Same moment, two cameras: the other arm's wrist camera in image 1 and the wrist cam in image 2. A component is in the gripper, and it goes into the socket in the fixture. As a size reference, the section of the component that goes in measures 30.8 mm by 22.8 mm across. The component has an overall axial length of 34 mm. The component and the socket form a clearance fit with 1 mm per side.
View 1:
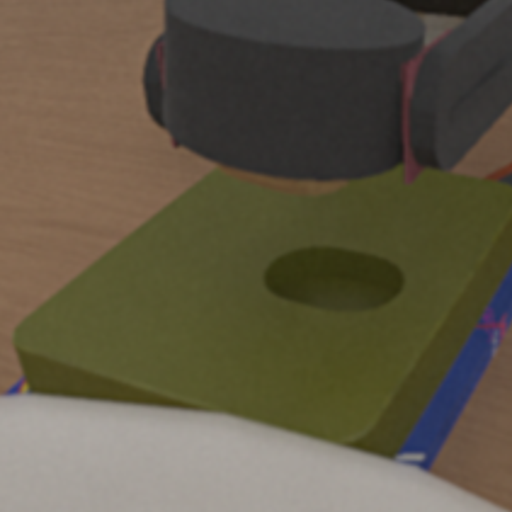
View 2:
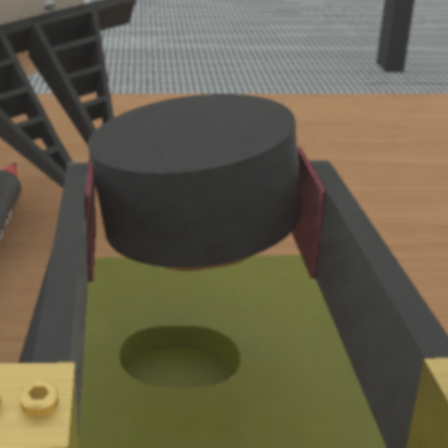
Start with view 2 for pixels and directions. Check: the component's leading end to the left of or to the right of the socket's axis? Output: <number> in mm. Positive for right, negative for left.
5.6
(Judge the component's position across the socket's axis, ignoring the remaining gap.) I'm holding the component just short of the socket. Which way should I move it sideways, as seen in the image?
Left.
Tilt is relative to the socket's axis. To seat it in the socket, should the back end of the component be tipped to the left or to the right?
right
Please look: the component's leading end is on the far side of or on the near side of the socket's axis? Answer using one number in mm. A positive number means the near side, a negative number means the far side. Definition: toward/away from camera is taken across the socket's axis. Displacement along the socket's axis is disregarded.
-7.7
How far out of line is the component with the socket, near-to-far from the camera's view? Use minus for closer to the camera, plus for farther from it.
+7.7 mm
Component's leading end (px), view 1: [282, 164]
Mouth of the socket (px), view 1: [333, 277]
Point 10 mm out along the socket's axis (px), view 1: [331, 238]
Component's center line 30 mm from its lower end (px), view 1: [292, 26]
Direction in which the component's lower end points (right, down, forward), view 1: [-0.04, 0.74, 0.67]
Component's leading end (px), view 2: [204, 244]
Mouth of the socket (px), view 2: [179, 354]
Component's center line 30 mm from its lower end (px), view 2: [191, 143]
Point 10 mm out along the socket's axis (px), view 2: [180, 324]
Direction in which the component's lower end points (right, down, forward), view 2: [0.15, 0.89, 0.43]
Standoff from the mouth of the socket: 30.1 mm
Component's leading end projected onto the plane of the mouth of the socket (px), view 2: [200, 337]
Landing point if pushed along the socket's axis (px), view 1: [293, 286]
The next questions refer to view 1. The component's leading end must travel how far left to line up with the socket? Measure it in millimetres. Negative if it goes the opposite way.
-9.1
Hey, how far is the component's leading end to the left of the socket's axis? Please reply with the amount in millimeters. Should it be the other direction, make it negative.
9.1
